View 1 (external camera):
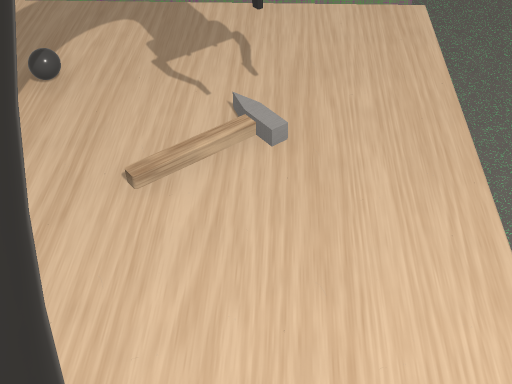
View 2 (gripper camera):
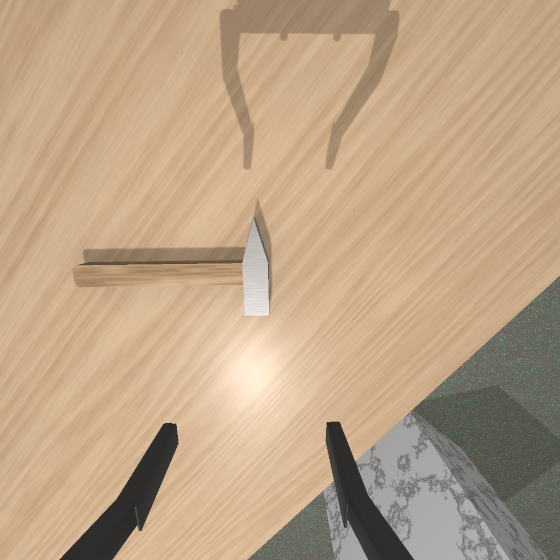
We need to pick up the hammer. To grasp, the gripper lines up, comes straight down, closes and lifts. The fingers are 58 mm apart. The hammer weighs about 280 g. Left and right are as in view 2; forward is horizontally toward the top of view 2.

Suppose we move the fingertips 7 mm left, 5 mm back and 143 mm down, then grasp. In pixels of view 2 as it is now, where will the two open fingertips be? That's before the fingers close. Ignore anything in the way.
(227, 312) and (290, 311)

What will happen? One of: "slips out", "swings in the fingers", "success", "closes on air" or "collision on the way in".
success

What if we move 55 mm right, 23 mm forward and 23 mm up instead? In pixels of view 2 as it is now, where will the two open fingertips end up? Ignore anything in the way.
(333, 432) and (533, 429)

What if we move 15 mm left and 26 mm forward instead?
(129, 374) and (287, 373)

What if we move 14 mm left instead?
(142, 433) and (291, 431)
